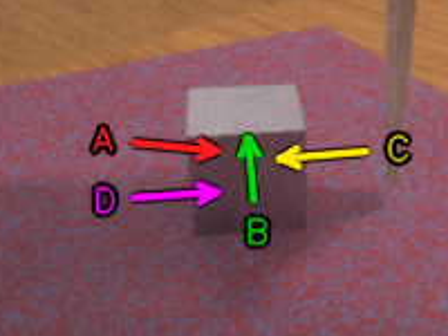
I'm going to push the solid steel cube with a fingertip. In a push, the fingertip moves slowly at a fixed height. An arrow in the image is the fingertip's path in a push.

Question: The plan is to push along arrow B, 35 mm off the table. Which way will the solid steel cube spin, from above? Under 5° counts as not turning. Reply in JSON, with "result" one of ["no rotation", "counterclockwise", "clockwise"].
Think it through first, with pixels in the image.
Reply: The push goes from (253, 200) to (247, 137).
In the image, it goes mostly up.
The center of mass is at (246, 157). Projected to the push's height, it's at (245, 130).
The push's line passes through the center of mass.
Pushing up, through the center of mass, slides it with almost no turn.
Answer: {"result": "no rotation"}
